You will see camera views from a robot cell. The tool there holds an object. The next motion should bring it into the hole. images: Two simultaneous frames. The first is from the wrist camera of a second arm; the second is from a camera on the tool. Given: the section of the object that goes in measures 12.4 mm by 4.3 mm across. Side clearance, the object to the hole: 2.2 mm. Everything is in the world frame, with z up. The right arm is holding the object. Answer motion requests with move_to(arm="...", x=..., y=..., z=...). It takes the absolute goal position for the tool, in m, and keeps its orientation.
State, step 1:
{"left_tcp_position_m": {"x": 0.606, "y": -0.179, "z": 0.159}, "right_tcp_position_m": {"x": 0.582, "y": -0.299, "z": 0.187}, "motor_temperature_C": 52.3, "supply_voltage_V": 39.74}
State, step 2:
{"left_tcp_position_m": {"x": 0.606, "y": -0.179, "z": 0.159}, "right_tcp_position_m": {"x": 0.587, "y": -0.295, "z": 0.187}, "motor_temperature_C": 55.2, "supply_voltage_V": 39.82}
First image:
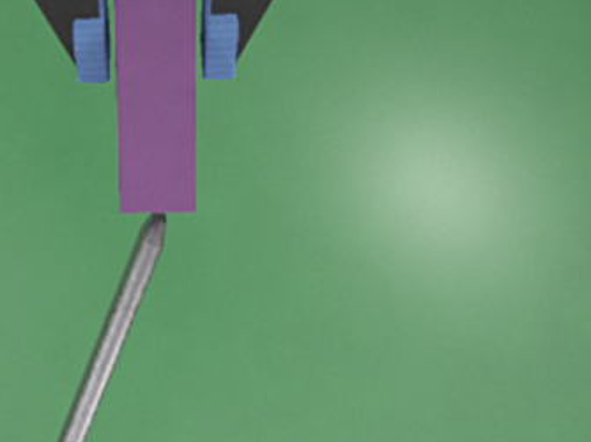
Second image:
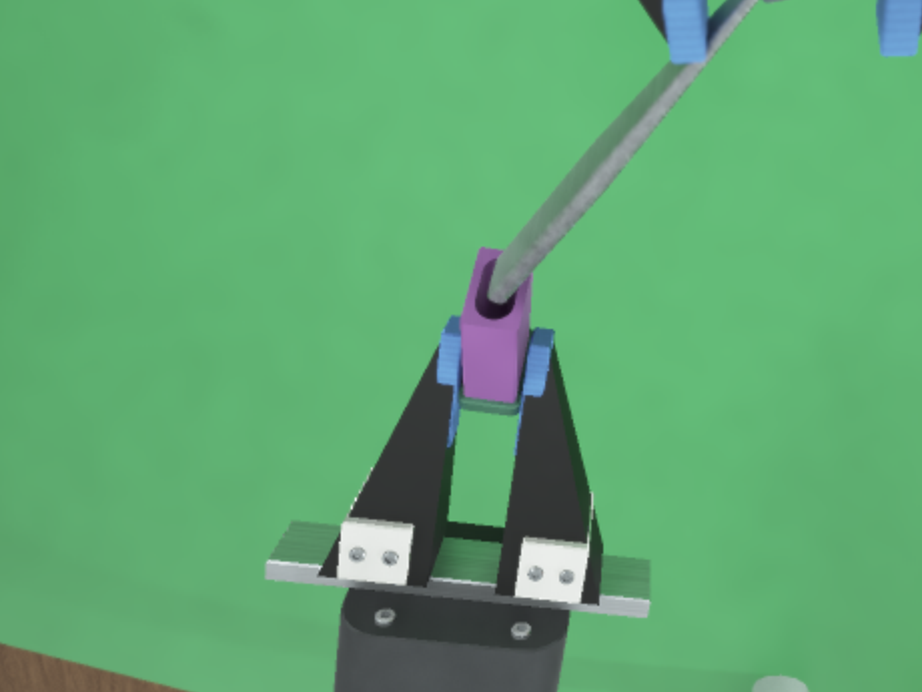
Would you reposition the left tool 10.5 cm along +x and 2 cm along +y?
move_to(arm="left", x=0.711, y=-0.159, z=0.159)
